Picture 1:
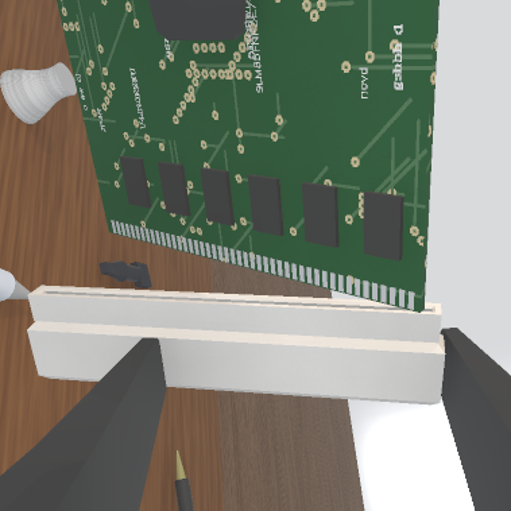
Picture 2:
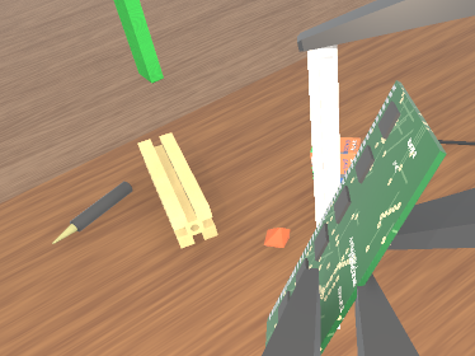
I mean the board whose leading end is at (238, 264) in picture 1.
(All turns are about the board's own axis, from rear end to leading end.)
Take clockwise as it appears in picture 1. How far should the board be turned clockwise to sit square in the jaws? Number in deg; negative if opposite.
-29

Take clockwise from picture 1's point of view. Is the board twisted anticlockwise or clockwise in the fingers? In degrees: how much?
clockwise, 29°

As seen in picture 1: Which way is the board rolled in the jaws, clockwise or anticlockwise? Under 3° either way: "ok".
clockwise
